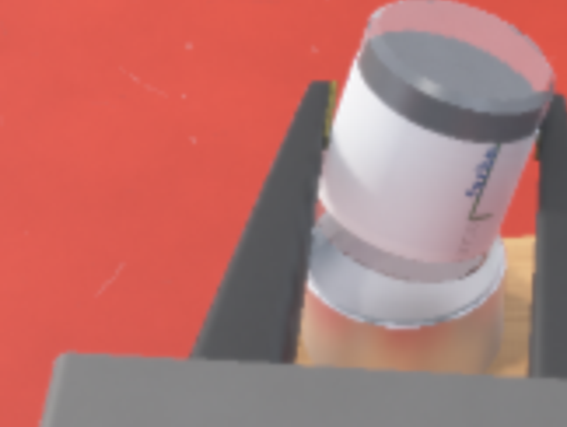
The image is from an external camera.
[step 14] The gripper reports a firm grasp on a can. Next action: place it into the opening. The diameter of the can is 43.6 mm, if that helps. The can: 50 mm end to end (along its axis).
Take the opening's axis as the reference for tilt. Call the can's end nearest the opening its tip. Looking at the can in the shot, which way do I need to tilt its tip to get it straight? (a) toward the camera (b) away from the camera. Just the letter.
b
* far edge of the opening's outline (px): x=403, y=191
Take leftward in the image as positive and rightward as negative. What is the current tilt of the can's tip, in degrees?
17°
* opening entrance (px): x=403, y=254
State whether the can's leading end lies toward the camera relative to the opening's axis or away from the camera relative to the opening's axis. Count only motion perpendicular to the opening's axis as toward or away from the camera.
toward
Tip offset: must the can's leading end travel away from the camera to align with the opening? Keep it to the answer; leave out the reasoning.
yes
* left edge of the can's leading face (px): x=315, y=208
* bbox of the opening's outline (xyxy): [307, 191, 498, 320]
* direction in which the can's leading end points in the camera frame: [-0.31, 0.73, 0.62]
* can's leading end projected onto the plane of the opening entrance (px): x=397, y=278
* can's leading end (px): x=397, y=229
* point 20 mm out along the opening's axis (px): x=403, y=190
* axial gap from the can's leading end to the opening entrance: 15.1 mm
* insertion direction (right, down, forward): [-0.01, 0.67, 0.74]
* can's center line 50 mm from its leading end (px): x=464, y=48
